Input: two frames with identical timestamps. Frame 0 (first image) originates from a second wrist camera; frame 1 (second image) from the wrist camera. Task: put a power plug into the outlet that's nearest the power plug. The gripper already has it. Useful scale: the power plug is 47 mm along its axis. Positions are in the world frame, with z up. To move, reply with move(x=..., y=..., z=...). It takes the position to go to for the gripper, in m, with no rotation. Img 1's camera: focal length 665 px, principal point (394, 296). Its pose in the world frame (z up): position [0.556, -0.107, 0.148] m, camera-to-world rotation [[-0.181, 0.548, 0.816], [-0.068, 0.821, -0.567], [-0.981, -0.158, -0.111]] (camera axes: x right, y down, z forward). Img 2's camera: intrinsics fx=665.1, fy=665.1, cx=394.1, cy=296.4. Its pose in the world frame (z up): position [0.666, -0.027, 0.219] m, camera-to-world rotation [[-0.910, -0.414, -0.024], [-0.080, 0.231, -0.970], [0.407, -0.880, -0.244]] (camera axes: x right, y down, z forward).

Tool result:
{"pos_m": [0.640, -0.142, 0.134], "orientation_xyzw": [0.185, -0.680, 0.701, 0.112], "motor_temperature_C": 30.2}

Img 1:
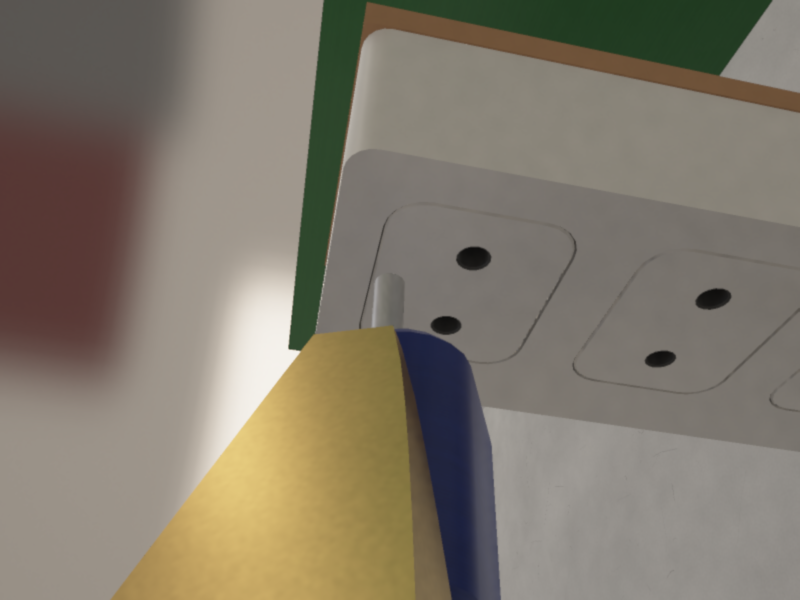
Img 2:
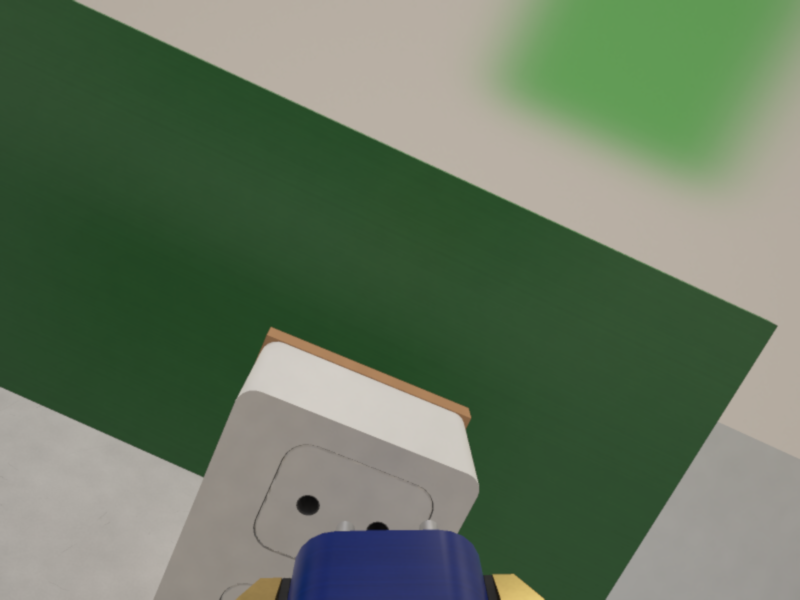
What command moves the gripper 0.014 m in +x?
move(x=0.654, y=-0.142, z=0.134)

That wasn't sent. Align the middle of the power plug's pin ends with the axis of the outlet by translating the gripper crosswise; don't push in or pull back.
move(x=0.647, y=-0.141, z=0.123)
